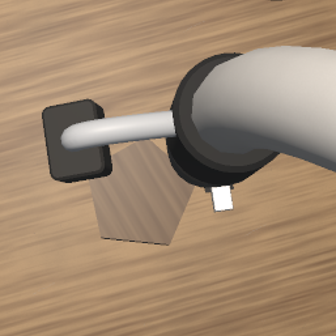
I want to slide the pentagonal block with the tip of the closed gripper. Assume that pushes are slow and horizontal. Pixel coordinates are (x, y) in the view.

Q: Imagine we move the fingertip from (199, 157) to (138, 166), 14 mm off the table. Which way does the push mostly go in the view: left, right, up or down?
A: left

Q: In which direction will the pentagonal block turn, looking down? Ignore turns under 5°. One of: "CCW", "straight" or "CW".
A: CCW
